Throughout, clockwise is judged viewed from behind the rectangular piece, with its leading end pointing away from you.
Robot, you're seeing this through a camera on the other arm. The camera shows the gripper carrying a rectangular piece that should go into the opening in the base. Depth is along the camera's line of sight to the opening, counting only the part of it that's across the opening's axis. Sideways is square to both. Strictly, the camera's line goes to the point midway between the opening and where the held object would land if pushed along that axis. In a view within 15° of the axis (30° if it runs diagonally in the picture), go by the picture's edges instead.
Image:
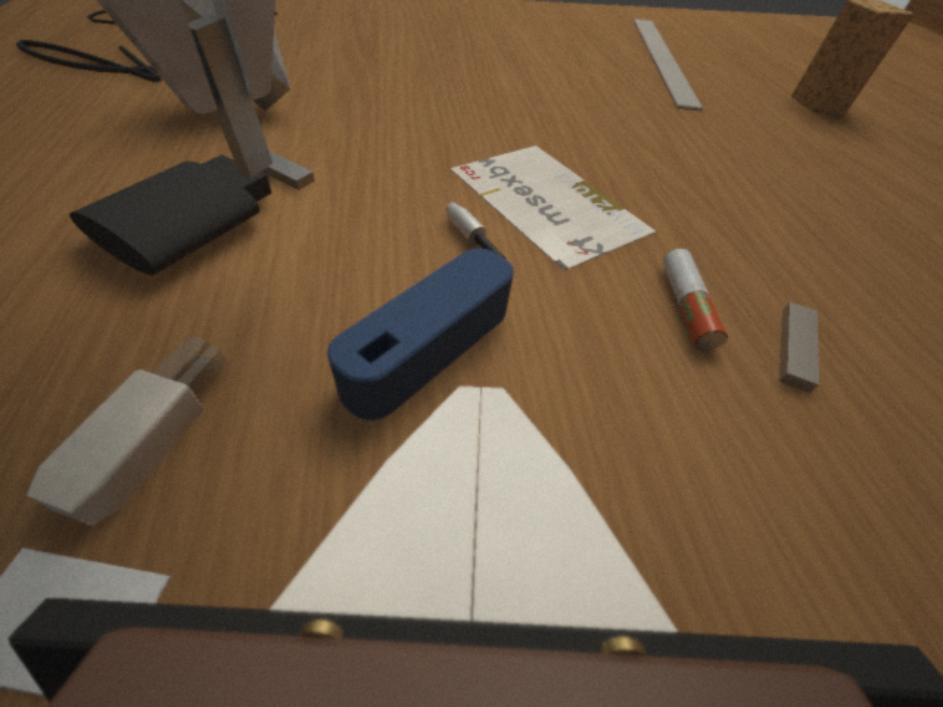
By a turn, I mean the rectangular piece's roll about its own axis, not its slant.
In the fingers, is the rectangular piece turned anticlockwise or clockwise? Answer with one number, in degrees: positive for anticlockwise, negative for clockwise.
17
